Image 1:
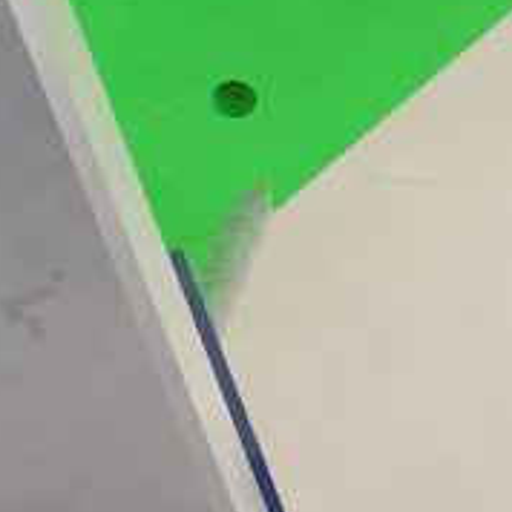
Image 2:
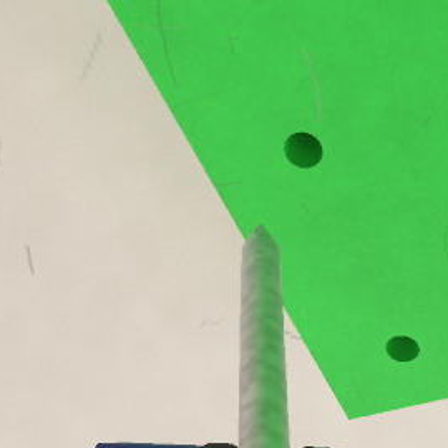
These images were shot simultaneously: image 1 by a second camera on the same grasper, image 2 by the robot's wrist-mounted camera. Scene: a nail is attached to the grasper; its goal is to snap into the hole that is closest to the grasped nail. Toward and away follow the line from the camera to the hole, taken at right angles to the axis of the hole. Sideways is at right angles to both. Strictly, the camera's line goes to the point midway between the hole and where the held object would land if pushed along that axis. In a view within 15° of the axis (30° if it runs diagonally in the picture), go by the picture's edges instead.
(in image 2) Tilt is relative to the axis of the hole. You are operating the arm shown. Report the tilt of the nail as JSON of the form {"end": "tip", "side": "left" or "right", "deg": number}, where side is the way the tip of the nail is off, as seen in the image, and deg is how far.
{"end": "tip", "side": "left", "deg": 11}
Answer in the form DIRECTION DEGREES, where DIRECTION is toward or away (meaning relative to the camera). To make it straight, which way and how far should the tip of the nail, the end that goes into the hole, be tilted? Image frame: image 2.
toward 9
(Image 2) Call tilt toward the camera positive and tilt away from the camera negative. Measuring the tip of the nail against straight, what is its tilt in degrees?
-9°
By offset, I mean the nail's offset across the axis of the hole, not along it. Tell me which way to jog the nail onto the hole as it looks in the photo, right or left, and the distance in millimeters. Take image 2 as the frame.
Right, 1 millimeter
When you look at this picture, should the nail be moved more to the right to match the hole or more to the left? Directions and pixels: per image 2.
right
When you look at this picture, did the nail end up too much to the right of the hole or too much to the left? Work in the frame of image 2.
left
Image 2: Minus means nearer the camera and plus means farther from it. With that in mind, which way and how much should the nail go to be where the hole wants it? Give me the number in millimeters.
-3 mm
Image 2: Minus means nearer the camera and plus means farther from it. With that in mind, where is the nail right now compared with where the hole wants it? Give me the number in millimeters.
+3 mm
